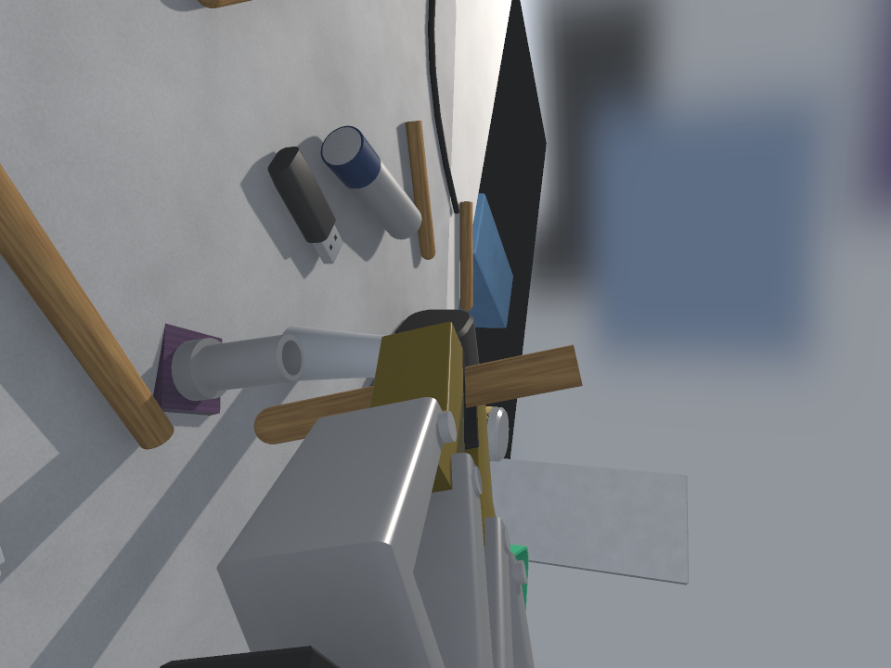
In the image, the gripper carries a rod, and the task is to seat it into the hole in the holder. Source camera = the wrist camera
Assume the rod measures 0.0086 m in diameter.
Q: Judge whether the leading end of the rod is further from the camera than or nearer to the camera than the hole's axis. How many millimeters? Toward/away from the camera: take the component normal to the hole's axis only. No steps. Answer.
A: 17.6 mm nearer

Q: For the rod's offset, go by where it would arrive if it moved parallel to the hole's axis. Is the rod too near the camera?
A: Yes

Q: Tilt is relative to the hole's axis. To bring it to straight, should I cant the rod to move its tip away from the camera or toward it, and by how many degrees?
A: Tip away from the camera, 4.6°

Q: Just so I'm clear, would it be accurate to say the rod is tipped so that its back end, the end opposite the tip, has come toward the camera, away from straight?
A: No

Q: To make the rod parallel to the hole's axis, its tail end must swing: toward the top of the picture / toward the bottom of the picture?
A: down

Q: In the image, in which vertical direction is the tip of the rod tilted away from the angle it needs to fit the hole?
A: Down

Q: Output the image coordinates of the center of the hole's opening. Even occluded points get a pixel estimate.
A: [292, 357]

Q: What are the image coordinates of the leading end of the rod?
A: [257, 428]

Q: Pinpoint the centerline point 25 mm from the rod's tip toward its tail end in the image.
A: [357, 408]

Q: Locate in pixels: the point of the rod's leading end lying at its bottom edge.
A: [258, 437]

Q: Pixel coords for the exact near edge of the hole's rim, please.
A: [282, 358]

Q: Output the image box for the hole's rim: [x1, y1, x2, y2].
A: [282, 340, 301, 375]

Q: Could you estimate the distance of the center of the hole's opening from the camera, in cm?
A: 15.8 cm

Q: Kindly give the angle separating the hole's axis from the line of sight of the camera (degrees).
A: 57.9

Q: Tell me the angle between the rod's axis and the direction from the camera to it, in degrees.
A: 58.6

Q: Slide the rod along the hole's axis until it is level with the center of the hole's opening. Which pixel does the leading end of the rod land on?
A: [256, 428]

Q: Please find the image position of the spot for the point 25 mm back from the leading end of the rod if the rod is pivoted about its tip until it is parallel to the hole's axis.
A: [354, 419]
